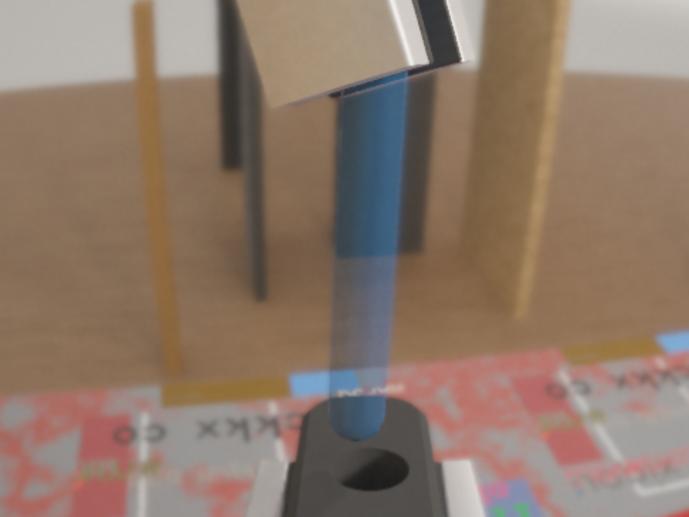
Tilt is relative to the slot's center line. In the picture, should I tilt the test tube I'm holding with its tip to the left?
No
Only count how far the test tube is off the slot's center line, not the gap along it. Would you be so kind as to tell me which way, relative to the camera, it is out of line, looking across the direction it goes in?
Away from the camera
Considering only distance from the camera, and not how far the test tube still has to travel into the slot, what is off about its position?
It is too far from the camera
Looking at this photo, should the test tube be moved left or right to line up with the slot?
It should be moved right.
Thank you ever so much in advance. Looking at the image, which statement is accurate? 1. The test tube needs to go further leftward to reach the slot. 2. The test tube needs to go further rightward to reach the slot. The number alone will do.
2
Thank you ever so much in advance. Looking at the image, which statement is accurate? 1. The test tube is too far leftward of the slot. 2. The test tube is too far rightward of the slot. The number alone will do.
1
